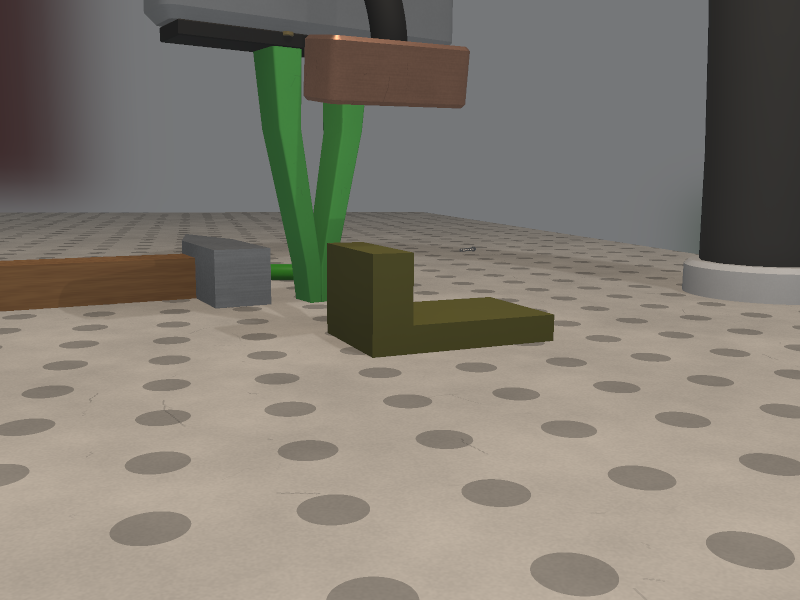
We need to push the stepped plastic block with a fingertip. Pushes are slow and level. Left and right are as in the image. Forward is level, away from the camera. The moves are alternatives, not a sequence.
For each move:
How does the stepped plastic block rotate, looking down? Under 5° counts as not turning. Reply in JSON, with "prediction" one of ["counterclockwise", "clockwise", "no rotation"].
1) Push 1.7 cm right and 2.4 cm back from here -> {"prediction": "counterclockwise"}
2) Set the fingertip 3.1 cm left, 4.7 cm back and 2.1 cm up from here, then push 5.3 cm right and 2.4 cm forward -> {"prediction": "clockwise"}
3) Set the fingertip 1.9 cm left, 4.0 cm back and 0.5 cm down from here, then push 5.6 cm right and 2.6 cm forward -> {"prediction": "clockwise"}
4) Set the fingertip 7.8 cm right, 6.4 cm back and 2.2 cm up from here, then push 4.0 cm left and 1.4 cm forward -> {"prediction": "clockwise"}
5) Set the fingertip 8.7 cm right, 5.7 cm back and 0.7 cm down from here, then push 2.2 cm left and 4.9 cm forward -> {"prediction": "counterclockwise"}
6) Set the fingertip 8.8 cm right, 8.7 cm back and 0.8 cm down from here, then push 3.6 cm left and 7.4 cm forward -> {"prediction": "counterclockwise"}
